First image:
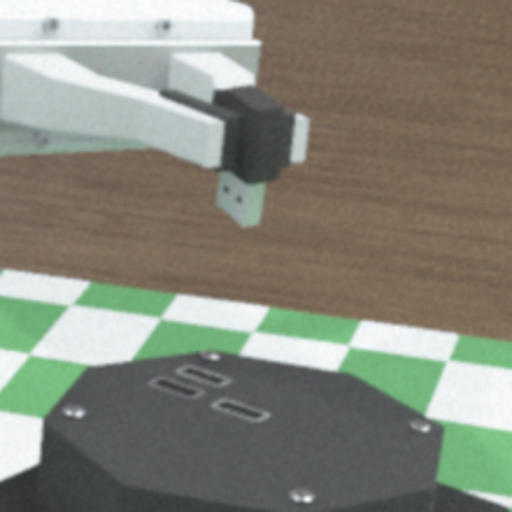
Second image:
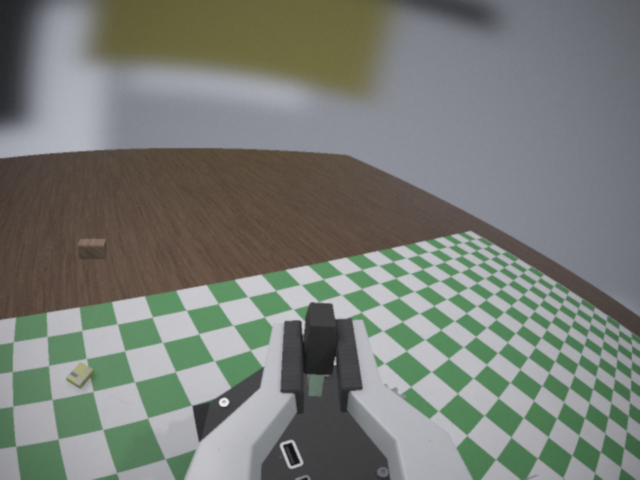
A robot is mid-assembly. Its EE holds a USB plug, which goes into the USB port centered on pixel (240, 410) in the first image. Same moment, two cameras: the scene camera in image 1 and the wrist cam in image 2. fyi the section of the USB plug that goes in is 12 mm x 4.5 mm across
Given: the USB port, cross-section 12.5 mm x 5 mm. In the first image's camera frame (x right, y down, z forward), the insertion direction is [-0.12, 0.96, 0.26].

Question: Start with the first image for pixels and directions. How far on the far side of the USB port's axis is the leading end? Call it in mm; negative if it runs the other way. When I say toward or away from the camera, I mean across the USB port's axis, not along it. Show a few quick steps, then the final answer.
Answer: The first image: leading end at [237, 214], USB port at [240, 410]
The second image: leading end at [314, 384], USB port at [291, 454]
Let g be the gap along the axis, d the offset away from the first image's camera, and s the offset to the right in the first image
s ≈ -6.3 mm
In the first image it looks 45.6 mm out along the axis: 0.93 g + 0.37 d = 45.6
In the second image it looks 12.9 mm across the axis (right is positive): -0.77 d - 0.64 s = 12.9
Solving: g = 53.6 mm, d = -11.5 mm
So: -11.5

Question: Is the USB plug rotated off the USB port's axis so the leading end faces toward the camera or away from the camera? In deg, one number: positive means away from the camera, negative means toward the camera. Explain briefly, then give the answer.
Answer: If it were straight, the USB plug would be seen about 75° from end-on
It's seen about 63° from end-on
Its rear end leans 75 - 63 = 12° toward the camera, so its leading end points away from the camera
So: 12

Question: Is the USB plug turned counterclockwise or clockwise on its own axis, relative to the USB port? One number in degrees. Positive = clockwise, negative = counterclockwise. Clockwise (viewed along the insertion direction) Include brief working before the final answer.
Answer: Across its leading end, its midline runs from [229, 215] to [245, 212]
Matched to the USB port, that would run from [231, 217] to [242, 211]
So it's rolled about 20° clockwise
So: 20

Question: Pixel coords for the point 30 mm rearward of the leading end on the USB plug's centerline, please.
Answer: [254, 98]

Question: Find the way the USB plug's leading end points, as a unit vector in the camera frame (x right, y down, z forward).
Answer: [-0.15, 0.87, 0.46]

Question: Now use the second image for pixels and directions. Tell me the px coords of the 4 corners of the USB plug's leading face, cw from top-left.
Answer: [307, 372], [319, 373], [321, 396], [307, 396]

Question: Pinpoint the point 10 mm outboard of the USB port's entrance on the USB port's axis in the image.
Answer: [289, 446]

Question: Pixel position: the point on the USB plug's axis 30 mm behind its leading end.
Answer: [322, 314]

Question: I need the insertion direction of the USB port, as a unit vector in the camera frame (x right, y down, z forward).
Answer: [0.01, 0.86, 0.52]

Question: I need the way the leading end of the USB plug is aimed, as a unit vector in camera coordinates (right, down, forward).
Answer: [-0.09, 0.94, 0.34]

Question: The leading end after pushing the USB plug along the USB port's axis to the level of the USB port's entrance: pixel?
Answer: [317, 444]

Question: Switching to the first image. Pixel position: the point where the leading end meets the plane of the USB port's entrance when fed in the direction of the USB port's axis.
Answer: [213, 424]

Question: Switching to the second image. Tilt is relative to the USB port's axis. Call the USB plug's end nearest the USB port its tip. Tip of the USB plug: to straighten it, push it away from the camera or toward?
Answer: Away
